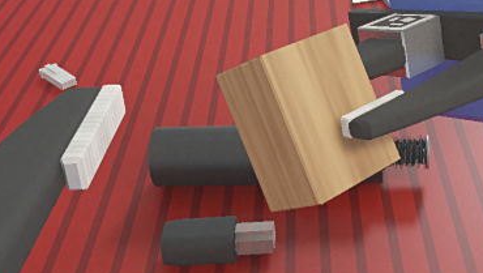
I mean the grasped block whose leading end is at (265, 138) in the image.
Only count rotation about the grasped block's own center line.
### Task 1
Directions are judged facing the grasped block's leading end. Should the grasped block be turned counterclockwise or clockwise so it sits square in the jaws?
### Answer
clockwise
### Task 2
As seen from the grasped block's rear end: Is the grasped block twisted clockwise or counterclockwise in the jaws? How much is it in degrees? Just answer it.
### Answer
18.3 degrees clockwise
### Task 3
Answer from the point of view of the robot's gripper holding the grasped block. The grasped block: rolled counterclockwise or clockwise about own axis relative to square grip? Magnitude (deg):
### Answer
18.3 degrees clockwise
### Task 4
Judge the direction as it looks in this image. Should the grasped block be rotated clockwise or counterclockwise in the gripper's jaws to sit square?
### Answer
clockwise
